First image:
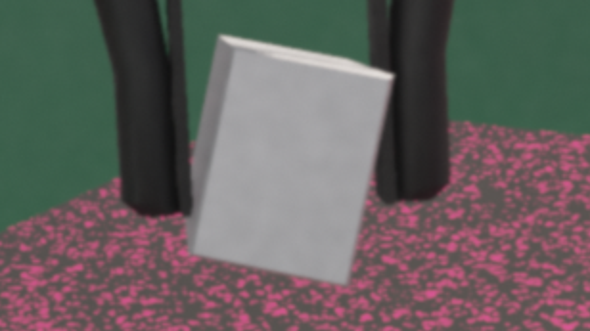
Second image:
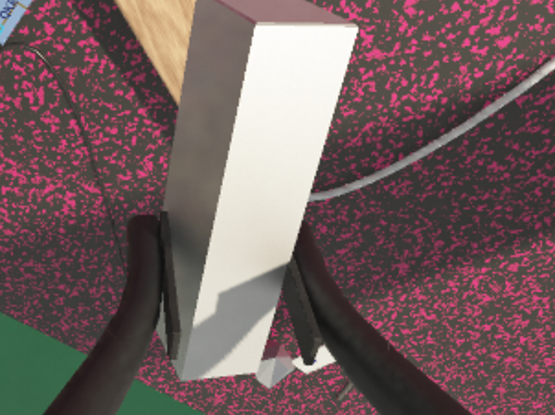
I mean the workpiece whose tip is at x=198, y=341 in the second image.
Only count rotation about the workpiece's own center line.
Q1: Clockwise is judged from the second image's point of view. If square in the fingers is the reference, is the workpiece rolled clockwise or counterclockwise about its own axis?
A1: counterclockwise
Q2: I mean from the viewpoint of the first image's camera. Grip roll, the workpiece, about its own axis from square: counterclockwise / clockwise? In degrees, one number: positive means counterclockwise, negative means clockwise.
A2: -14.9
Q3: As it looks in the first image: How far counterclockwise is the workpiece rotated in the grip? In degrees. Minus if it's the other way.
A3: -14.9
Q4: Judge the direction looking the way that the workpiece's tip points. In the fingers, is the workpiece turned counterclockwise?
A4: yes
